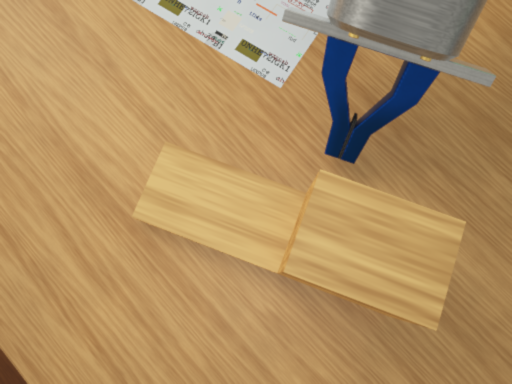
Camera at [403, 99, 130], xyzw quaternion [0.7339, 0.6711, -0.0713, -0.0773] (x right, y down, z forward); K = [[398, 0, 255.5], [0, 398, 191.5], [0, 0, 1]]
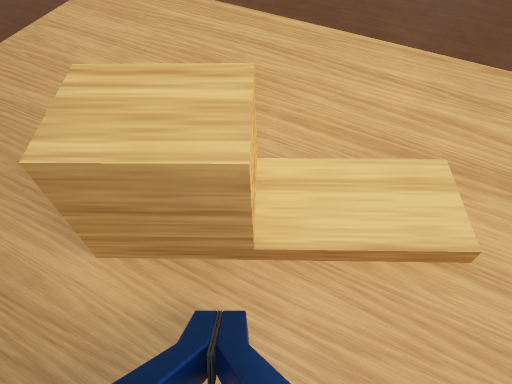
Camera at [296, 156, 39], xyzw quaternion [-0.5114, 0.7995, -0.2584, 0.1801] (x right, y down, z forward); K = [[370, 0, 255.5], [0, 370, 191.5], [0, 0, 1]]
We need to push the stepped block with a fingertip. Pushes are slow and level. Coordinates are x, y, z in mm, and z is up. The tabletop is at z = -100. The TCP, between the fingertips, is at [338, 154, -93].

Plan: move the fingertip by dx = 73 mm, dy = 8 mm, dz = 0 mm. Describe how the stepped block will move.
It slides, and turns clockwise by about 25° (seen from above).
